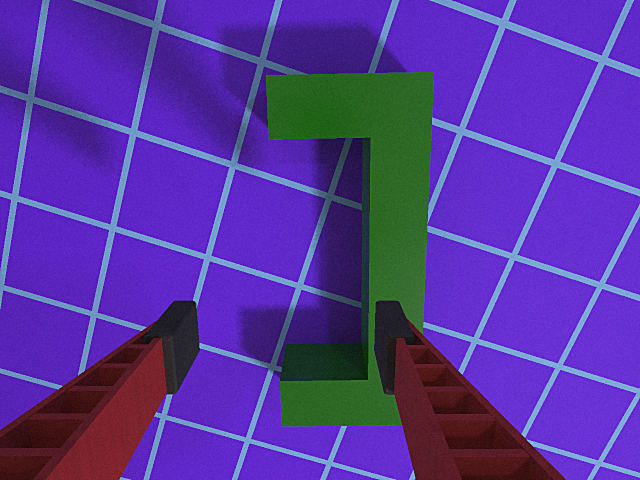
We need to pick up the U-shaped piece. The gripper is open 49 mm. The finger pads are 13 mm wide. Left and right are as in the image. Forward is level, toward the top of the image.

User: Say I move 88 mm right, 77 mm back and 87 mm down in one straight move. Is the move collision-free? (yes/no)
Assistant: no

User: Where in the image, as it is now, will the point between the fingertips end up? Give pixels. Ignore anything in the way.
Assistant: (475, 390)

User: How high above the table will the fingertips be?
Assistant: -15 mm

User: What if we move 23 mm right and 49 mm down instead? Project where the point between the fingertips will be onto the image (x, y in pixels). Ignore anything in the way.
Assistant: (357, 270)

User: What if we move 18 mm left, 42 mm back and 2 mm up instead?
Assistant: (228, 458)

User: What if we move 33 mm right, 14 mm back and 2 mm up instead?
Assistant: (402, 374)

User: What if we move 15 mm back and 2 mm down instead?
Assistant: (287, 370)
